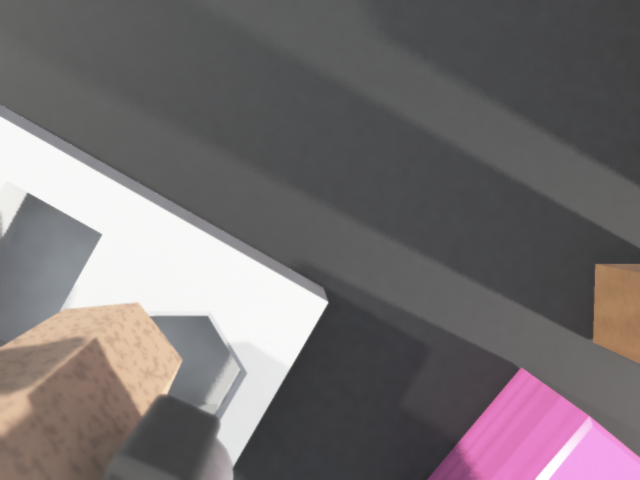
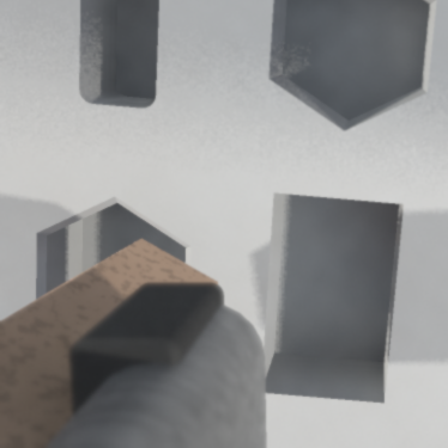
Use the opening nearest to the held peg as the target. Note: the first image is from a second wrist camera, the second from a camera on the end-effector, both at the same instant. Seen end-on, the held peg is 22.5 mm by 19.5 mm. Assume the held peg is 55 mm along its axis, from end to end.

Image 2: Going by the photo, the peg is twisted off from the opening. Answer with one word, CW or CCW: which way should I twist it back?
CW
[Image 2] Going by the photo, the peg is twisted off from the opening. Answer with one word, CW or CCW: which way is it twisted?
CCW
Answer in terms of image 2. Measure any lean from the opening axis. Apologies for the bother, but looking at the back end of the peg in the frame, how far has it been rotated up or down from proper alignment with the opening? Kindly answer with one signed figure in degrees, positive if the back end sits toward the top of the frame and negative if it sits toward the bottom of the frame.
+3.5°
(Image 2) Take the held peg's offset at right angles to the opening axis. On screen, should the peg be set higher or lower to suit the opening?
higher
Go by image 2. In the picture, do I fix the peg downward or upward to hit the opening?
Fix it upward in the picture.
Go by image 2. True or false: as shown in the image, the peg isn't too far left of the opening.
True
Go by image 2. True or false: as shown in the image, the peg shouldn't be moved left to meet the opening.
False
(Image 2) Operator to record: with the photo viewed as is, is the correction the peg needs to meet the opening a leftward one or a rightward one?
Leftward
